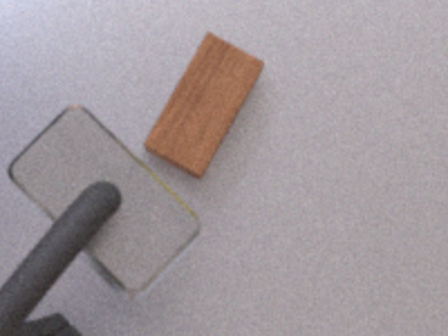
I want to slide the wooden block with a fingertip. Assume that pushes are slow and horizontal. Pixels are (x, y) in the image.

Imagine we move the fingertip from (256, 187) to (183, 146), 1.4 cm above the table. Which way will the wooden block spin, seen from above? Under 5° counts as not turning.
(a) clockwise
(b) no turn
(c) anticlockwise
a
